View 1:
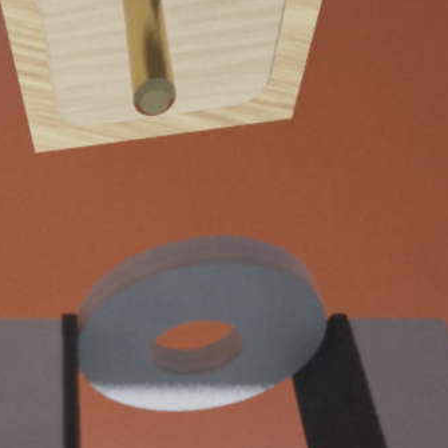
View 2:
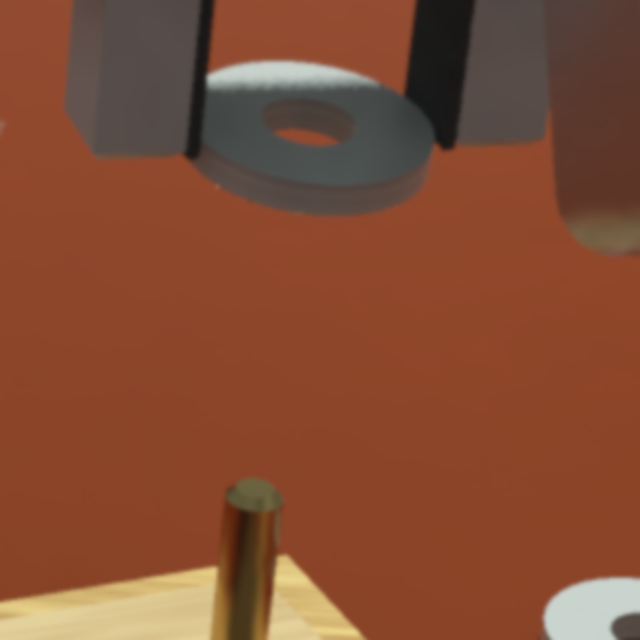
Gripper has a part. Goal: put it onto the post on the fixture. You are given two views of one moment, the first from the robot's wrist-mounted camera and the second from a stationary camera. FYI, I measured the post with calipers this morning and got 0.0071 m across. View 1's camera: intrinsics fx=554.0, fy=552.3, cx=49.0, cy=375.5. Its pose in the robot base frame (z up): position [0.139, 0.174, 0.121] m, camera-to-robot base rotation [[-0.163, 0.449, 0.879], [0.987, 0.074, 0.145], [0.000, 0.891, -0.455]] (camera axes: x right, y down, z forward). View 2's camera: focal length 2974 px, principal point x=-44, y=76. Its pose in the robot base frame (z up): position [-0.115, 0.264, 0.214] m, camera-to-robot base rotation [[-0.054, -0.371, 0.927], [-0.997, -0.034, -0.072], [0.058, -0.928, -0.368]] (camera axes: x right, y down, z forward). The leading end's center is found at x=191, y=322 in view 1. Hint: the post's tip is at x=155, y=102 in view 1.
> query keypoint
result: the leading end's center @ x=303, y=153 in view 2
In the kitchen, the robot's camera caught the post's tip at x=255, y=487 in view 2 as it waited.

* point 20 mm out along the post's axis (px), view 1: x=166, y=192
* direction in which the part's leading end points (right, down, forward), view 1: [0.01, -0.83, 0.56]
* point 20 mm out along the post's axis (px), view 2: x=271, y=338
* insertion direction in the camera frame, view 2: [-0.06, 0.93, 0.37]
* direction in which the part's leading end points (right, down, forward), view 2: [-0.09, 0.88, 0.47]
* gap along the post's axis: 45.2 mm
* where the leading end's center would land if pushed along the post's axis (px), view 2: x=265, y=502
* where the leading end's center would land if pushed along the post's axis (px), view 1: x=158, y=82
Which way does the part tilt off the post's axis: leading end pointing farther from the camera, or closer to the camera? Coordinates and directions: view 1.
farther
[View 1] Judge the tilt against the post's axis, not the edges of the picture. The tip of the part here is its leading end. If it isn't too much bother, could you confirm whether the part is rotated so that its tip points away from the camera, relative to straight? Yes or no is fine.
Yes
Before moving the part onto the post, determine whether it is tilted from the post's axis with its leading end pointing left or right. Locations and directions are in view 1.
left
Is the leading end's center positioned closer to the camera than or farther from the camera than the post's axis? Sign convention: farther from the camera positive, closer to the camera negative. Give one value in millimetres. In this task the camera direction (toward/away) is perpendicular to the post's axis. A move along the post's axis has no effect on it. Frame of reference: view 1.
-3.4
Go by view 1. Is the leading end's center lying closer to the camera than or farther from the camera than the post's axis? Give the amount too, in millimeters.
closer, 3.4 mm
